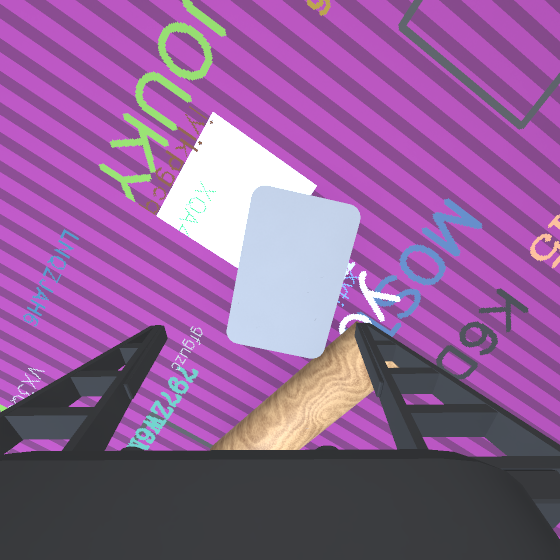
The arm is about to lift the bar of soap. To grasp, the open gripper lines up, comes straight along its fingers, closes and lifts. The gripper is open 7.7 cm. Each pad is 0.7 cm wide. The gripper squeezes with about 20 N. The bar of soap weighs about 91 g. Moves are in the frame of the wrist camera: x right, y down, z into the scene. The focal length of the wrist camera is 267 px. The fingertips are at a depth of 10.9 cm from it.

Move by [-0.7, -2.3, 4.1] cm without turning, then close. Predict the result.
A finger hits the bar of soap on the way in.

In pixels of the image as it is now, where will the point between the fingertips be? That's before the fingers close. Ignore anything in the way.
[252, 276]

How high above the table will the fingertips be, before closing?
1.4 cm

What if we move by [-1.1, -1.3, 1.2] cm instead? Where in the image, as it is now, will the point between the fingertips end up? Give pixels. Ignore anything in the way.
[236, 297]

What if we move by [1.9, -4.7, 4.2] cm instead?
[298, 233]

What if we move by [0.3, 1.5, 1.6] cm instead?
[268, 356]

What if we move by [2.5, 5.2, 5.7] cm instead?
[307, 397]

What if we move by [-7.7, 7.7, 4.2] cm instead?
[129, 453]
